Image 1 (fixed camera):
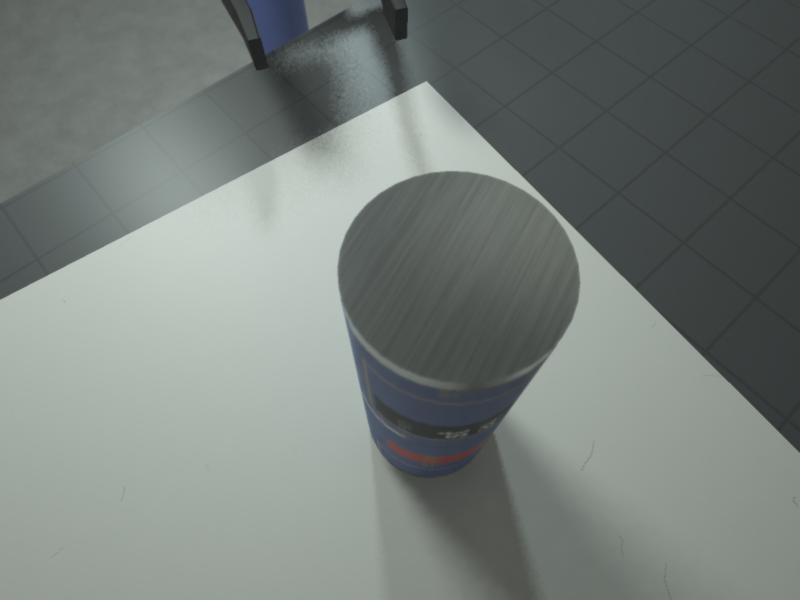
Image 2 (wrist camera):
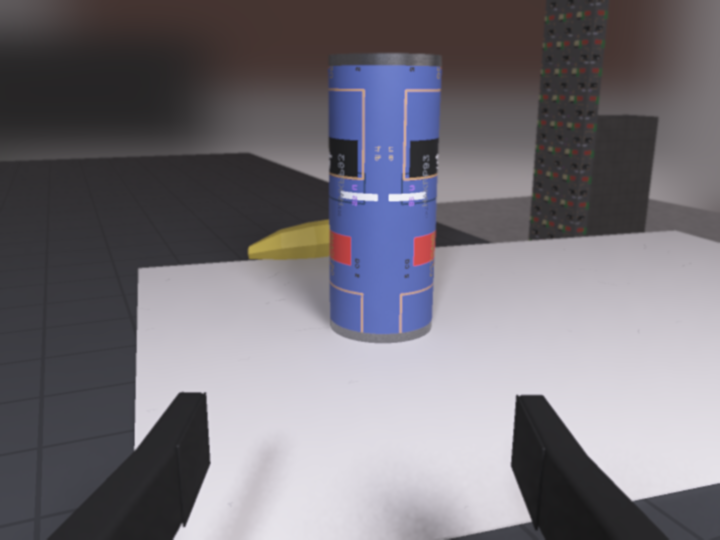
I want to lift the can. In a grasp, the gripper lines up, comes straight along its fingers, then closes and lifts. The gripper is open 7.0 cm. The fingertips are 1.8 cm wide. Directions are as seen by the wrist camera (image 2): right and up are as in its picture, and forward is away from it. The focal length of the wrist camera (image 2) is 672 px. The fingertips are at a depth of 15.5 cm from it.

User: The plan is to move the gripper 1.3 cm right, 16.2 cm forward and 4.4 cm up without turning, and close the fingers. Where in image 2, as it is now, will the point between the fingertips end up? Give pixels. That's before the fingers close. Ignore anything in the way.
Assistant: [387, 254]

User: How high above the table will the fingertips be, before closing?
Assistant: 4.4 cm

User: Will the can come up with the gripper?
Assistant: No
